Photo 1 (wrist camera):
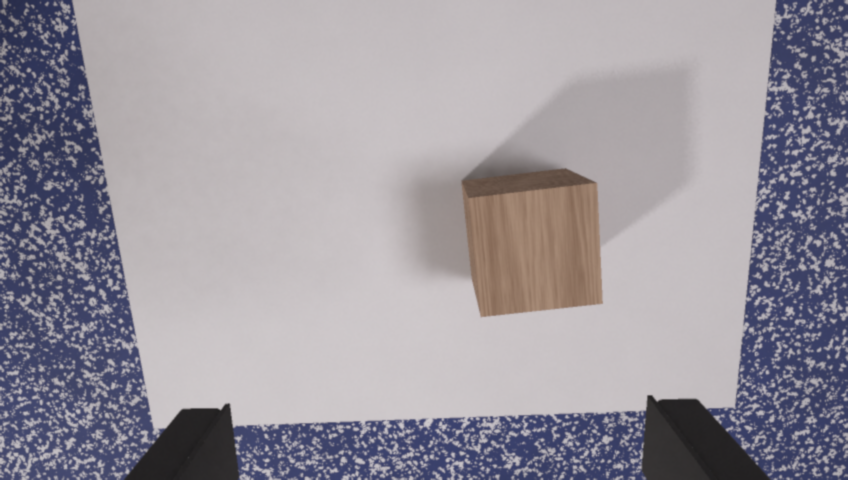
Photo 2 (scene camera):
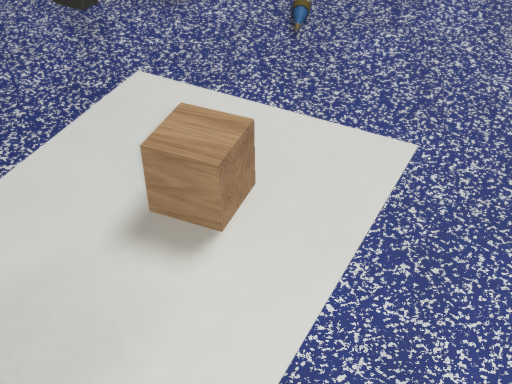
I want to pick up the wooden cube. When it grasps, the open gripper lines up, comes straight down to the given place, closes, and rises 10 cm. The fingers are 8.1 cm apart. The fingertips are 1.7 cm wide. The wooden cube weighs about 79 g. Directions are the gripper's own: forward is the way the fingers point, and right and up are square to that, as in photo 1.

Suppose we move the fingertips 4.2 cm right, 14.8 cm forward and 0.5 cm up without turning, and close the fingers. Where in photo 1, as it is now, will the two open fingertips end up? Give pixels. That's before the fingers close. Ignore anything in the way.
(435, 236) and (612, 231)

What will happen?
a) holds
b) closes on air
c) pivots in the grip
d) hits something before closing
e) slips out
a

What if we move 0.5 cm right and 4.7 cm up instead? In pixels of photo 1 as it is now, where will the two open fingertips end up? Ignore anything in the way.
(233, 211) and (691, 199)

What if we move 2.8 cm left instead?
(95, 443) and (499, 435)

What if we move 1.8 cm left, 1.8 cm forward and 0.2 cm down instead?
(184, 405) and (533, 398)

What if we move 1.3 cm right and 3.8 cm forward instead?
(332, 353) and (637, 347)

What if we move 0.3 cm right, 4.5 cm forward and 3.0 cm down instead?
(311, 436) and (588, 431)
